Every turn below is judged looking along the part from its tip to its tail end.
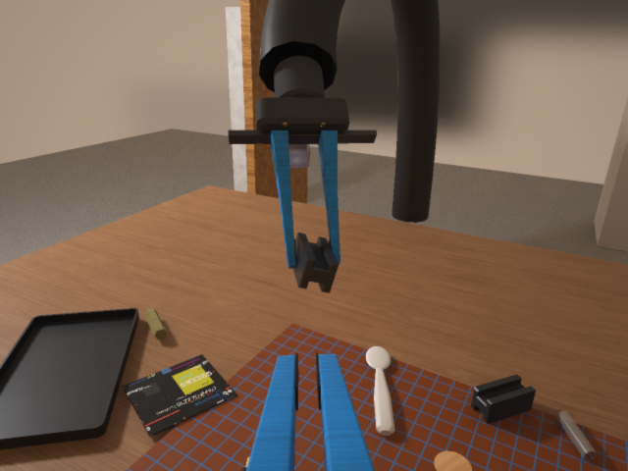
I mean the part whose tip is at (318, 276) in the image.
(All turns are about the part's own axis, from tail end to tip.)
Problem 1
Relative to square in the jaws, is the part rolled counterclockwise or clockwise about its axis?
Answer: Clockwise
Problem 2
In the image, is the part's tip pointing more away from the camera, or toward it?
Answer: Toward
